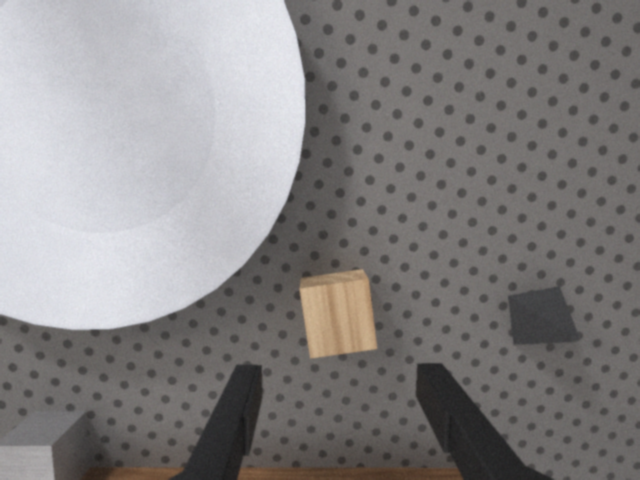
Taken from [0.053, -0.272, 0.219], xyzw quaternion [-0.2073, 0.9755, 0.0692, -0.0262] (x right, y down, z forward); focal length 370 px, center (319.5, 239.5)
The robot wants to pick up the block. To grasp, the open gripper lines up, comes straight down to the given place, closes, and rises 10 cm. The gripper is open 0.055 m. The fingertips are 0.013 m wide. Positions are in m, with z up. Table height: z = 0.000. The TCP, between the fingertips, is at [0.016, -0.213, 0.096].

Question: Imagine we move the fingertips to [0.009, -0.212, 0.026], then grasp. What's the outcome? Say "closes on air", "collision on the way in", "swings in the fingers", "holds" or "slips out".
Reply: closes on air
